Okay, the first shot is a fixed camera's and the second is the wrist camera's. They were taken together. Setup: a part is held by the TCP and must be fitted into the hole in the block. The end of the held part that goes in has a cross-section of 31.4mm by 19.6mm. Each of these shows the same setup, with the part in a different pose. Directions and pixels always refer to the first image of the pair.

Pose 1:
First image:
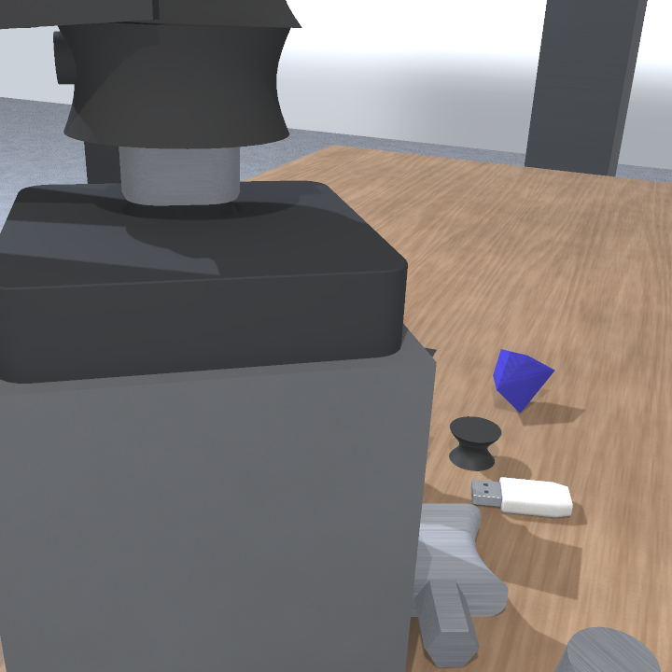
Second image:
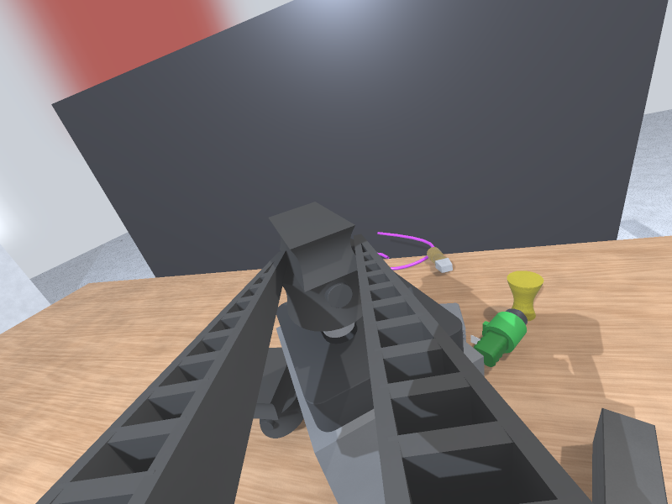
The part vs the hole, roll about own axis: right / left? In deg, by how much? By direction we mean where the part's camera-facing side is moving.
0°
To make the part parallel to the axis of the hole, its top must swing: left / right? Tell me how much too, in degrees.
0°
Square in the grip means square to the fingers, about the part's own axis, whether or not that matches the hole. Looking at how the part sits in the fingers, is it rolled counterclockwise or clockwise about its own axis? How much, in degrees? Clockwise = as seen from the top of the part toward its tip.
22° counterclockwise
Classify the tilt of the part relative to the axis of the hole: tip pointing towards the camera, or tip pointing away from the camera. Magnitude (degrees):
0°

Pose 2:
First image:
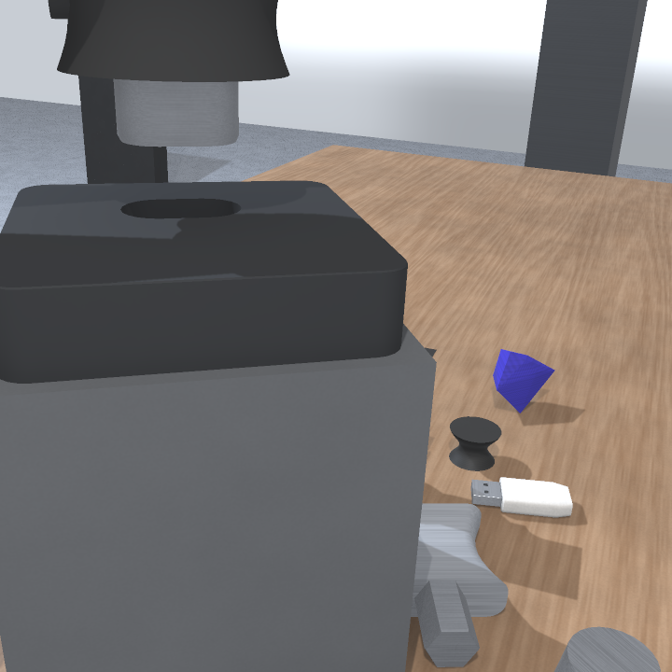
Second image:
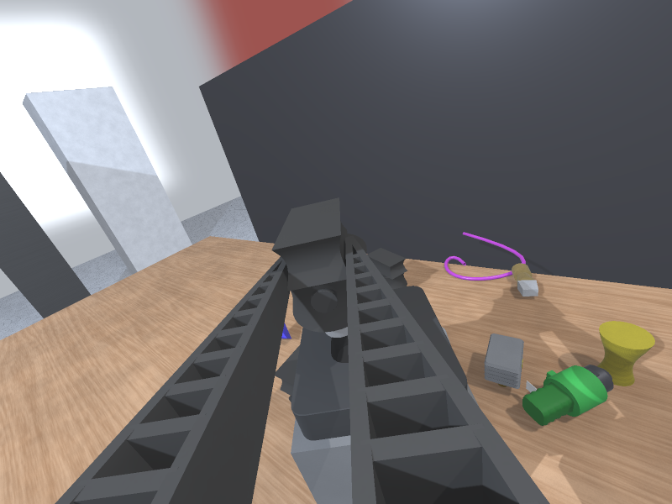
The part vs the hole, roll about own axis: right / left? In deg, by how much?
0°
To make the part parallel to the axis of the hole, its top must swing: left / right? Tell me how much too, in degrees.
0°
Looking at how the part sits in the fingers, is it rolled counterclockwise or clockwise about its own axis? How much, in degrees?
0°
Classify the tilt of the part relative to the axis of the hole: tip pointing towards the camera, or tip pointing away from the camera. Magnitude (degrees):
0°
